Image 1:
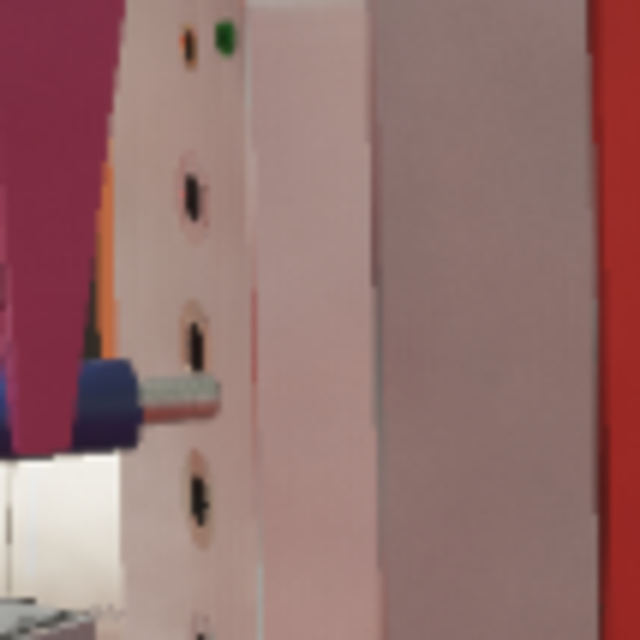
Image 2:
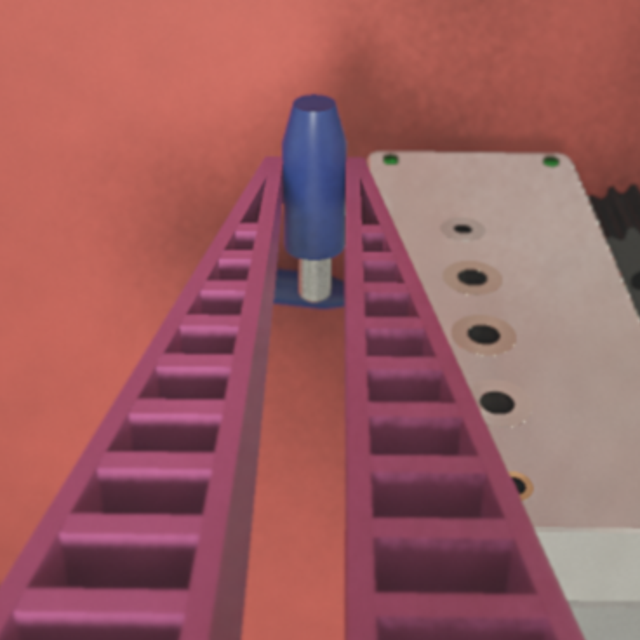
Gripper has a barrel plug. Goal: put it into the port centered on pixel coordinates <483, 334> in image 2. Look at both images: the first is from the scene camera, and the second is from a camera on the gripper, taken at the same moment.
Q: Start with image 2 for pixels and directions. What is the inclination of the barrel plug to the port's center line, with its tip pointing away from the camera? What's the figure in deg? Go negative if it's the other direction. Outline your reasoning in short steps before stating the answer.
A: If it were straight, the barrel plug would be seen about 54° from end-on
It's seen about 54° from end-on
Its tail end leans 54 - 54 = 0°
So: 0
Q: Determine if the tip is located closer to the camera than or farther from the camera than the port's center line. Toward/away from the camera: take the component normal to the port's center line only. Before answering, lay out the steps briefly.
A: Image 2: tip at (314, 295), port at (483, 334)
Image 1: tip at (216, 396), port at (196, 349)
Let g be the gap along the axis, d the offset away from image 2's camera, and s the offset to the right in image 2
s ≈ -31.0 mm
In image 2 it looks 3.2 mm out along the axis: 0.79 g + 0.6 d + 0.06 s = 3.2
In image 1 it looks 5.5 mm across the axis (down is positive): 0.96 d - 0.27 s = 5.5
Solving: g = 8.7 mm, d = -3.0 mm
So: closer
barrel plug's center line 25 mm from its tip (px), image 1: (10, 415)
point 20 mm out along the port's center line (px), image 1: (39, 363)
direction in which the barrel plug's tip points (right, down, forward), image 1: [0.94, -0.03, 0.35]
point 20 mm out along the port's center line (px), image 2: (493, 243)
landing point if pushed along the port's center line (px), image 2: (314, 334)
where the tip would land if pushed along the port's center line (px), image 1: (287, 389)
